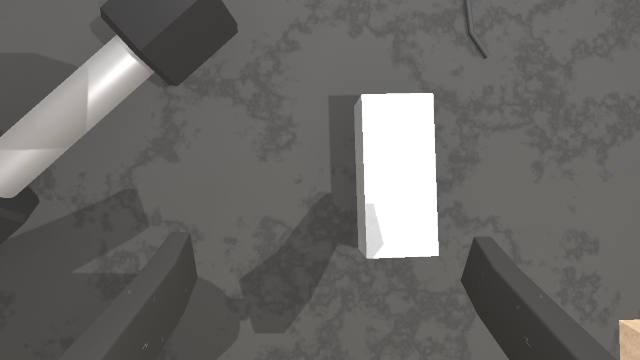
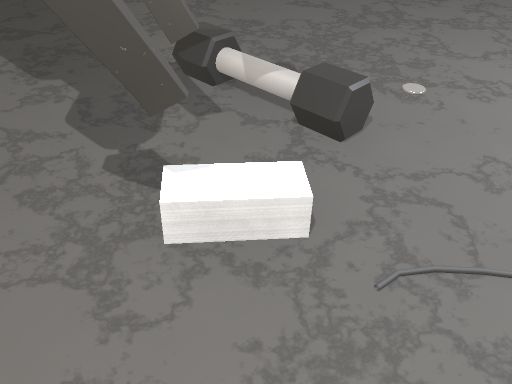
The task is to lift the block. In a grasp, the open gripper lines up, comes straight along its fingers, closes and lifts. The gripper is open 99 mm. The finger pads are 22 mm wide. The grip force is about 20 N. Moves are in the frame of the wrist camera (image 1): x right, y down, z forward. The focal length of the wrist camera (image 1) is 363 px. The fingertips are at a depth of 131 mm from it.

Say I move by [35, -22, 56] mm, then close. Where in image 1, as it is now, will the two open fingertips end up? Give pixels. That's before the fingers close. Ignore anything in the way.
[300, 190] and [490, 194]

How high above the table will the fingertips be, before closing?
30 mm

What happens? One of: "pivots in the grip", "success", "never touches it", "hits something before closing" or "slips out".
success

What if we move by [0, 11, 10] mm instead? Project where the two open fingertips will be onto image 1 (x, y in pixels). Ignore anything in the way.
[203, 279] and [456, 282]

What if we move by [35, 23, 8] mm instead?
[292, 313] and [548, 315]

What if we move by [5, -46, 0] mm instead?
[207, 128] and [480, 135]

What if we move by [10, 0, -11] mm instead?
[214, 263] and [510, 266]

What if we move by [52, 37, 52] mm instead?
[333, 308] and [527, 309]

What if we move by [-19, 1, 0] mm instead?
[140, 259] and [415, 263]

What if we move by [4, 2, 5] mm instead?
[208, 259] and [471, 263]

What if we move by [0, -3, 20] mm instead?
[210, 239] and [447, 243]
